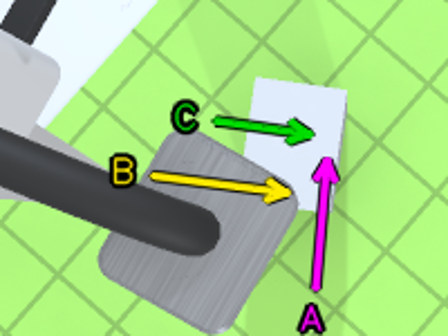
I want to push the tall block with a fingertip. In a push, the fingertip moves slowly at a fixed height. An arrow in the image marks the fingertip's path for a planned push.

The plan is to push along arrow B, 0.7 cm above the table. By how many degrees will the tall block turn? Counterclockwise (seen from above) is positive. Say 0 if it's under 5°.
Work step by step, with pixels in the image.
The push goes from (153, 175) to (286, 192).
In the image, it goes mostly right.
The center of mass is at (297, 150). Projected to the push's height, it's at (301, 155).
The push's line passes below the center of mass.
Pushing right, below the center of mass, turns it counterclockwise.
Answer: 22
